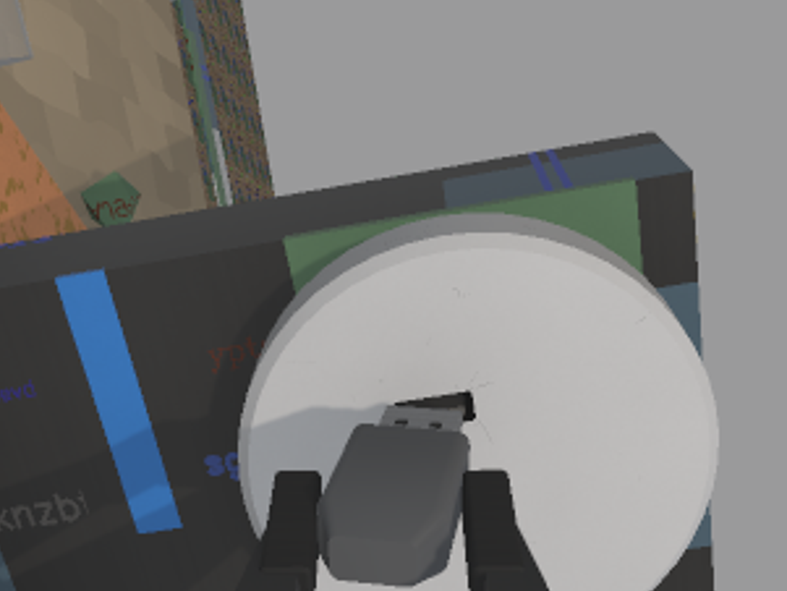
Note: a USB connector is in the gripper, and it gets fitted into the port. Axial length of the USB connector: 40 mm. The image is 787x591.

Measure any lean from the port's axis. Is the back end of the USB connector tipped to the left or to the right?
left
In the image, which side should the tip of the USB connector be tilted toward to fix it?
Left
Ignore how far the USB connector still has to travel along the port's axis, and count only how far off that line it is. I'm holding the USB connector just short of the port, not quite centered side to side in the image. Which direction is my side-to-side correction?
Rightward.
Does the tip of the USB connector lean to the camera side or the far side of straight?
It leans to the camera side, by 1.7°.
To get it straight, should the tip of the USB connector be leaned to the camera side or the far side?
Lean it 1.7° to the far side.
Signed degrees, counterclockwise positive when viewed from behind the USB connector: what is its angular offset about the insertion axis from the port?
-9.9
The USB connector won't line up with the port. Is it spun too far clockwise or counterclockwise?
It's spun 9.9° too far clockwise.
